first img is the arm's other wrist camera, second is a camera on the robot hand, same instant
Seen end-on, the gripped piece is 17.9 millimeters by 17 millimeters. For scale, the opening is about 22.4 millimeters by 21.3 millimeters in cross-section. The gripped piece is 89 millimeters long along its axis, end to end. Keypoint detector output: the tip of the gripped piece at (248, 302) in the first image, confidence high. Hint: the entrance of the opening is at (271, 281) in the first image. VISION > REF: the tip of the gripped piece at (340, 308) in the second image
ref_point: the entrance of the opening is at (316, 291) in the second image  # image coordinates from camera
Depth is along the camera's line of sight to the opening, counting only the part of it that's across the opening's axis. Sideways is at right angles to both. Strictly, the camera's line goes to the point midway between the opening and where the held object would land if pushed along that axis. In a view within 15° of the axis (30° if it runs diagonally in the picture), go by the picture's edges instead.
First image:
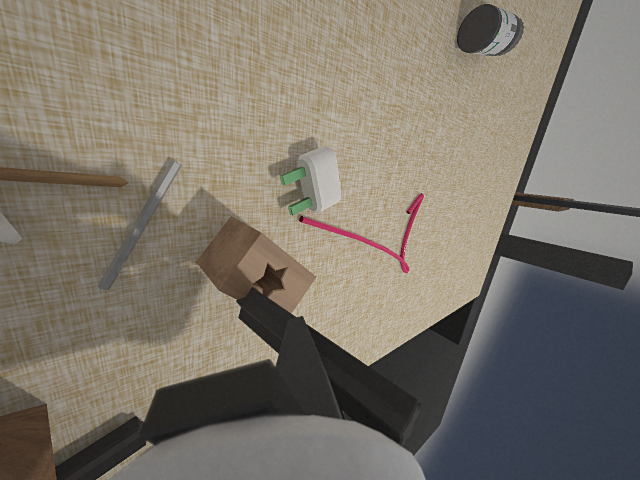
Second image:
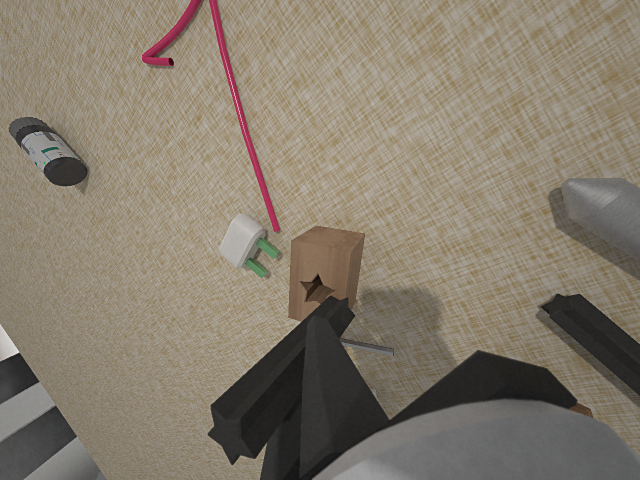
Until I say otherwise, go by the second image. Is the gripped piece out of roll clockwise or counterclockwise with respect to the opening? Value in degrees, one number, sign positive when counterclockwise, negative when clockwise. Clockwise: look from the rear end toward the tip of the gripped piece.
-24
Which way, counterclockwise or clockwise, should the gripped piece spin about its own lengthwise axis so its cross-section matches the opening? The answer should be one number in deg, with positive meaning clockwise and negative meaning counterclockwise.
-24
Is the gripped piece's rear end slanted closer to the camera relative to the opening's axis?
Yes
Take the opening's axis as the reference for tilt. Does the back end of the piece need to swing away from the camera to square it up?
Yes
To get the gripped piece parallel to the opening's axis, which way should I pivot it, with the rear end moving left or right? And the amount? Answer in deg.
Right, 7 degrees
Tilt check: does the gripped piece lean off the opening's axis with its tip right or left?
Right
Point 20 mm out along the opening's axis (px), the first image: (291, 297)
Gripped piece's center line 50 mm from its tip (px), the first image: (316, 354)
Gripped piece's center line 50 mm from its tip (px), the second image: (298, 356)
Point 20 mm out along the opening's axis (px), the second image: (302, 308)
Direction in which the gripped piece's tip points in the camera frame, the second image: [0.47, -0.18, 0.86]
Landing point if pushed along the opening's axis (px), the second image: (341, 307)
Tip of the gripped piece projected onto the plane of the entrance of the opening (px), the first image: (247, 301)
